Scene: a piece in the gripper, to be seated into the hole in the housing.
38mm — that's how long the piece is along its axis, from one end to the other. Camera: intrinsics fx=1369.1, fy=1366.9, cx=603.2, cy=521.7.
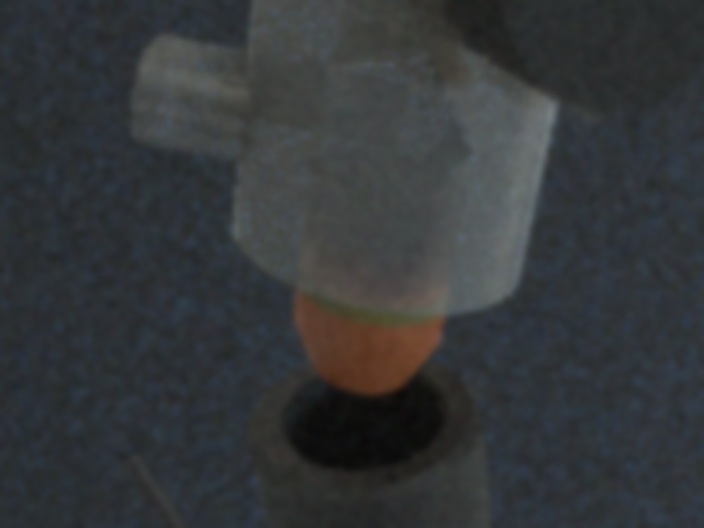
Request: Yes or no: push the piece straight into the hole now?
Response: No. Tilt the piece's back end 15° left and 8° to the near side, pivoting on its tip. Move the piece 2 mm to the near side. Then guide it straight in.
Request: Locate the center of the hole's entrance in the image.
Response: [364, 414]
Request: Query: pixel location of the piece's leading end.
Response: [361, 369]
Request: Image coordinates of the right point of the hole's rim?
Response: [441, 403]
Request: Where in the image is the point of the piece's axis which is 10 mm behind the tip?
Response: [394, 153]
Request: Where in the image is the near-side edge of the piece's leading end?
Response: [366, 392]
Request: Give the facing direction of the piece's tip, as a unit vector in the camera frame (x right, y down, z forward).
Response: [-0.23, 0.81, 0.54]
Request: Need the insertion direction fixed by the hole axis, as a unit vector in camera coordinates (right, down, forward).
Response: [0.00, 0.71, 0.71]
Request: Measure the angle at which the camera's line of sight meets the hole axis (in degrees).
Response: 50
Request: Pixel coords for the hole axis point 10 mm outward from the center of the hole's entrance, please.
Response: [331, 215]
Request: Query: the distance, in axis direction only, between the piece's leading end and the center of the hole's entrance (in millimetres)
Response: 1
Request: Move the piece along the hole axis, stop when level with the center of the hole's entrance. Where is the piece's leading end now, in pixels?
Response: [363, 382]
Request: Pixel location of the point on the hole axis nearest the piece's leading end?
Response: [362, 401]
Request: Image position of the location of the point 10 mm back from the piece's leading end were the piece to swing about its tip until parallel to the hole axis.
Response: [328, 167]
